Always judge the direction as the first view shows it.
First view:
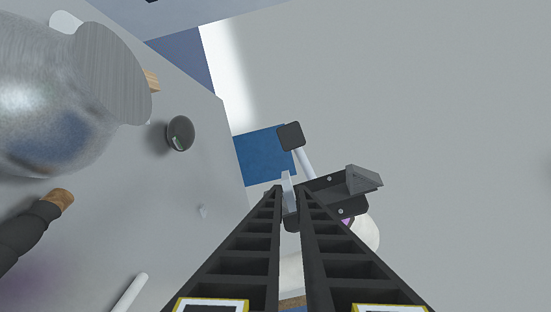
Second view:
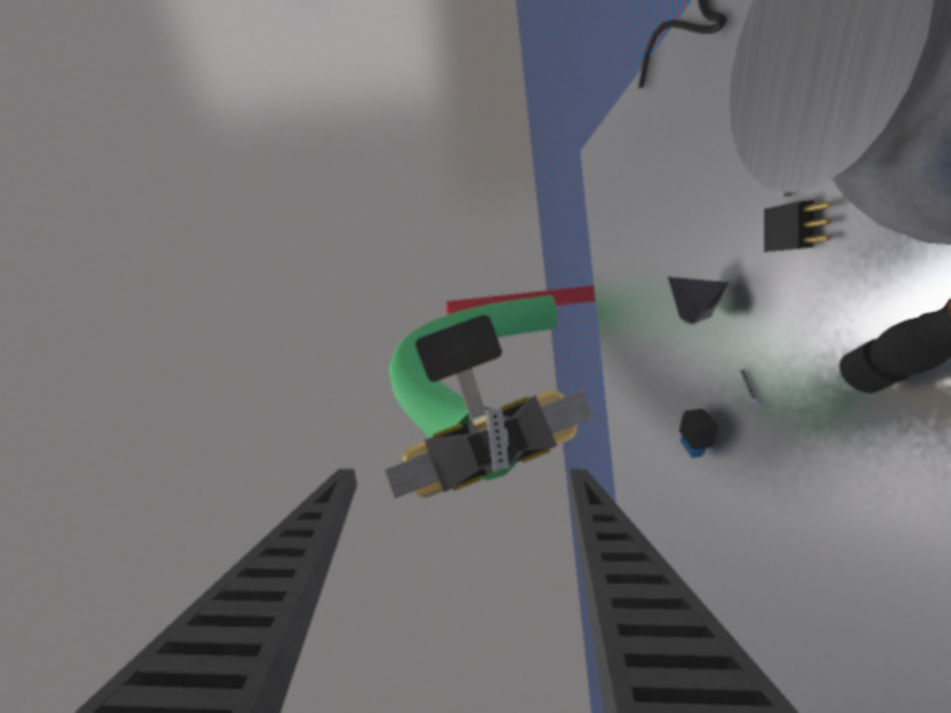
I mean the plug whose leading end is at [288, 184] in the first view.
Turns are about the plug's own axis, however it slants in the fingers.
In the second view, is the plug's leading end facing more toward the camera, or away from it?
toward
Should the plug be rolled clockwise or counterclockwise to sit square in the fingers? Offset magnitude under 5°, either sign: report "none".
clockwise
